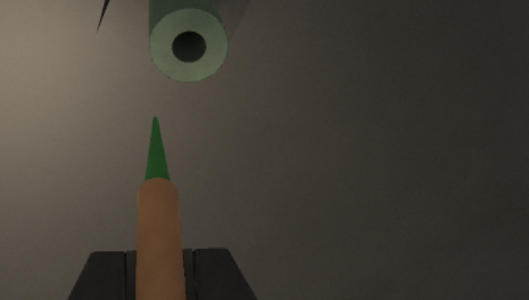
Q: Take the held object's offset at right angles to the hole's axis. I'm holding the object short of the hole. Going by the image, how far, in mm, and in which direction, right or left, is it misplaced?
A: 10.0 mm, left
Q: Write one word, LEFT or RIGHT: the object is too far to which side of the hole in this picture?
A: LEFT
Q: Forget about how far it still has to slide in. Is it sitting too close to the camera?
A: No
